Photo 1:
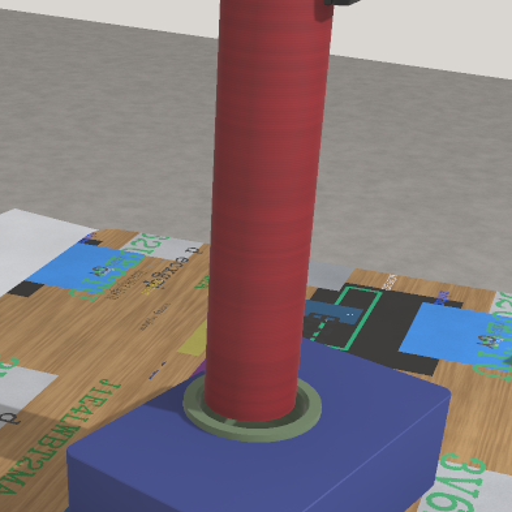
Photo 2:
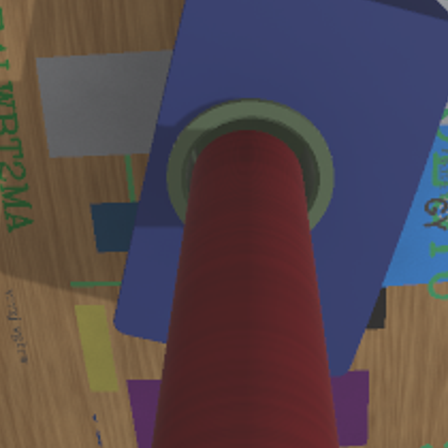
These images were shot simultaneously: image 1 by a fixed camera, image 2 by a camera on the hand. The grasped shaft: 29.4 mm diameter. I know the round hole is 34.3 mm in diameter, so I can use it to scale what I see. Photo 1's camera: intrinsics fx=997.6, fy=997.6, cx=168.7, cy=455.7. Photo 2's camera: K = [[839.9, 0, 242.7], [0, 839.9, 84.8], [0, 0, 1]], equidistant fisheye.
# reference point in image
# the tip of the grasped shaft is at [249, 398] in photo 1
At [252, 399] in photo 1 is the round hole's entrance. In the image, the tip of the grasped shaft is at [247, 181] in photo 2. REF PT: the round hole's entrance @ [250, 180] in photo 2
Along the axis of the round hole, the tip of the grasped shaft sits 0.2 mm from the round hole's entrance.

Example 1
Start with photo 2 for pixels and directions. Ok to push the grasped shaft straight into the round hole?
Yes. It's lined up and straight, so slide it straight in.
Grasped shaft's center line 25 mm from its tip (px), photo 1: [254, 327]
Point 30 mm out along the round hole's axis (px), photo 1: [258, 313]
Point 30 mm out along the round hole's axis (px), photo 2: [250, 234]
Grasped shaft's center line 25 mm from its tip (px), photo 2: [246, 225]
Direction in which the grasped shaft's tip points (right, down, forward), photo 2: [0.01, -0.31, 0.95]
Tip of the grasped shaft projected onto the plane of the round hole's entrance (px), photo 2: [247, 181]
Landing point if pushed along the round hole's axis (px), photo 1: [249, 398]
